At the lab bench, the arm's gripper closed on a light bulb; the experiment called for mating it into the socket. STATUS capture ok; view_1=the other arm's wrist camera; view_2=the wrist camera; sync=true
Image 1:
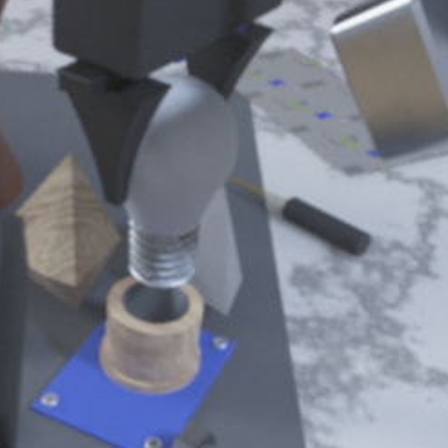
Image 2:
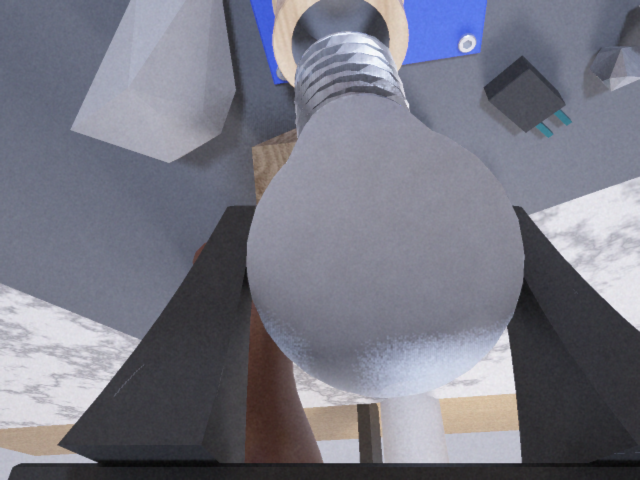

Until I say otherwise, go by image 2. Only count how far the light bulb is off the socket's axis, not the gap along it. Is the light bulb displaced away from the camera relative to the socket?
No
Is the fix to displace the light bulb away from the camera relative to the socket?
Yes
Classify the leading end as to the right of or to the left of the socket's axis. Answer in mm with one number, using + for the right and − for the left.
+0.5
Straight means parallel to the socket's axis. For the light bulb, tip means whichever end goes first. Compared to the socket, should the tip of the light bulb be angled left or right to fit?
Right.
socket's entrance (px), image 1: (155, 301)
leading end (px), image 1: (162, 267)
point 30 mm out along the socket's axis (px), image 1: (162, 239)
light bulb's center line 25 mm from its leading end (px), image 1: (165, 214)
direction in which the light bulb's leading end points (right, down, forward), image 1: [0.00, 0.74, 0.67]
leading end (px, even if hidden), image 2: (344, 78)
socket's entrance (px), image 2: (340, 46)
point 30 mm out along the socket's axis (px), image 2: (343, 114)
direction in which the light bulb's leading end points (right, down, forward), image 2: [-0.08, -0.80, 0.60]
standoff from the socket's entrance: 18.0 mm
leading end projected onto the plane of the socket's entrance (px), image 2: (341, 41)
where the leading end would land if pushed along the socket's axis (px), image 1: (158, 303)
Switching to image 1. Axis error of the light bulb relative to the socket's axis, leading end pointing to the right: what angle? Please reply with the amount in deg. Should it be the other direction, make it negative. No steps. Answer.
+2
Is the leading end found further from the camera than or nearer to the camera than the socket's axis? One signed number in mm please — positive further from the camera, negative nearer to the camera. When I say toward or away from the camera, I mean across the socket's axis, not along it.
-1.2
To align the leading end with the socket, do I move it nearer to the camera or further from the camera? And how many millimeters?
1.2 mm further
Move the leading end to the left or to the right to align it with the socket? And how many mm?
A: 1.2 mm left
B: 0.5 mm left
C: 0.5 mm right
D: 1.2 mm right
A
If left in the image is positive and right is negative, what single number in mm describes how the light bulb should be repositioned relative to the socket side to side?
+1.2 mm
